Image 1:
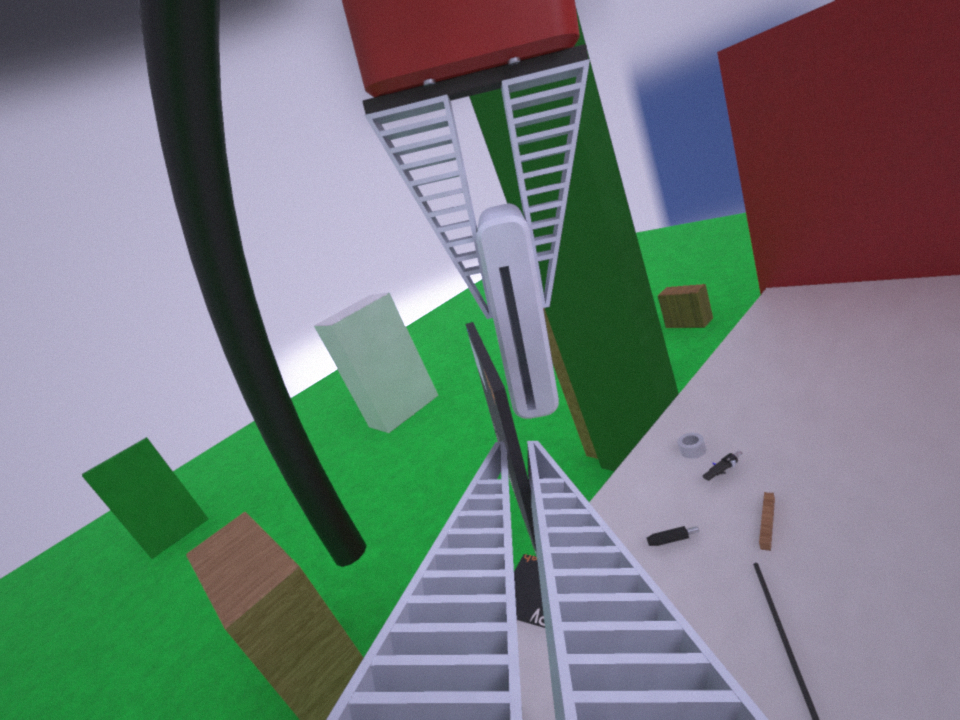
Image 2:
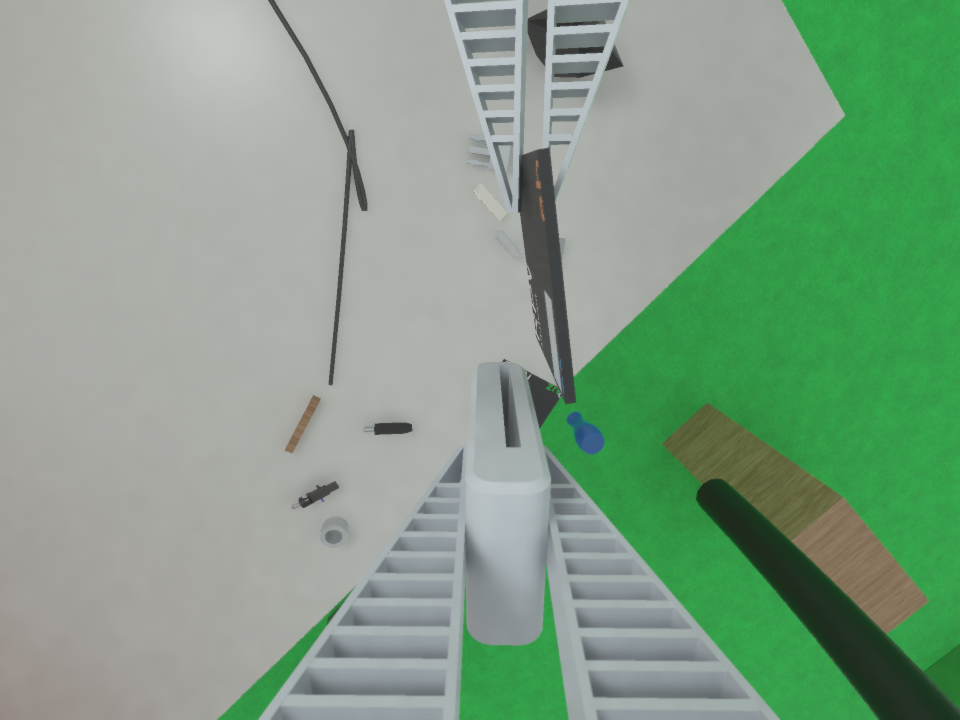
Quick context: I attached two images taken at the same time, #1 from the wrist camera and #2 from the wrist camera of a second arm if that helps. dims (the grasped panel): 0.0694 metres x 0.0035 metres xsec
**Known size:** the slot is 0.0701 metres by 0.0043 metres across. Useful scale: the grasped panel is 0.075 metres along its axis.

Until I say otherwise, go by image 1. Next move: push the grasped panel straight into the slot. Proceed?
No. Tilt the grasped panel's tail end 9 degrees to the left and 3 degrees further from the camera, pivoting on its leading end. Shift the grasped panel 15 mm to the right and 22 mm nearer to the camera. Then push it straight in.
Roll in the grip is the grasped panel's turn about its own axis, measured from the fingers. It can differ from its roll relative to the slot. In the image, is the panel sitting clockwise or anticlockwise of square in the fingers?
anticlockwise
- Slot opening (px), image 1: x=518, y=342
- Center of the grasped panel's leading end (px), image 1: x=488, y=393
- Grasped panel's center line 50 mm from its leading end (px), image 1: x=509, y=447
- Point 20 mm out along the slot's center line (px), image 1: x=521, y=360
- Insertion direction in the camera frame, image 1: [0.02, -0.39, 0.92]
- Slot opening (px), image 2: x=507, y=398
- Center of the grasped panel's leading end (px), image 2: x=552, y=364
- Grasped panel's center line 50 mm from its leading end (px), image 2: x=536, y=232
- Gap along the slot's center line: 6 mm
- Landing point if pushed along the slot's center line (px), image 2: x=551, y=378
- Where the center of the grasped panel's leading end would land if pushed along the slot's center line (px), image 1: x=488, y=387
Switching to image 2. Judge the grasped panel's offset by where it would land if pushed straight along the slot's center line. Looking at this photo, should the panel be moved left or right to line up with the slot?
It should be moved left.
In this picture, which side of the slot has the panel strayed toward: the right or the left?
It has strayed toward the right.
